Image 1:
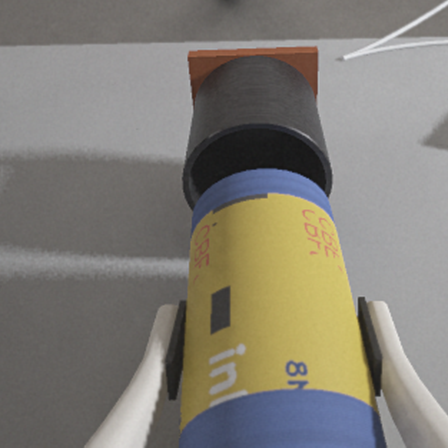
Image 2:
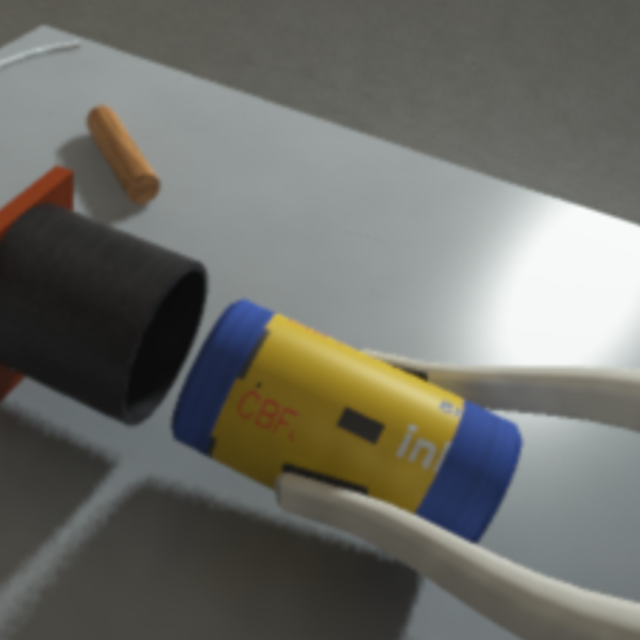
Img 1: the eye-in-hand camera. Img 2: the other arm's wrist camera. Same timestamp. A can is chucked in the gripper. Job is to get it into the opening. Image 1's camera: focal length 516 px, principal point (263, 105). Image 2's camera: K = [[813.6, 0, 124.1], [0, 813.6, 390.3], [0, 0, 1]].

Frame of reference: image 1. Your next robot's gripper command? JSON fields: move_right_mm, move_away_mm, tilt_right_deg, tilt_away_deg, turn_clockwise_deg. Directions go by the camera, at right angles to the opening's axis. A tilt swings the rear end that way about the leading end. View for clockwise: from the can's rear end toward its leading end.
{"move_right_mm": -0.9, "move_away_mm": -2.6, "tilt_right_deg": -2, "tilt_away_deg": -5, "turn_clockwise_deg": 0}
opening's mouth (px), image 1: (257, 185)
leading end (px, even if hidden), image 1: (261, 215)
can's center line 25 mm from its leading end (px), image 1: (267, 287)
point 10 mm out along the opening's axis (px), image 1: (258, 206)
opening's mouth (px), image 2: (167, 346)
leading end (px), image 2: (204, 367)
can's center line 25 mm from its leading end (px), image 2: (290, 409)
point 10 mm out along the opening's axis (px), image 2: (200, 360)
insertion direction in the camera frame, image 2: [-0.86, -0.40, 0.32]
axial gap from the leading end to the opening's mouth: 10.9 mm
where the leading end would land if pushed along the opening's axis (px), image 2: (168, 351)
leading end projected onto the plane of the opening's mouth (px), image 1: (260, 191)
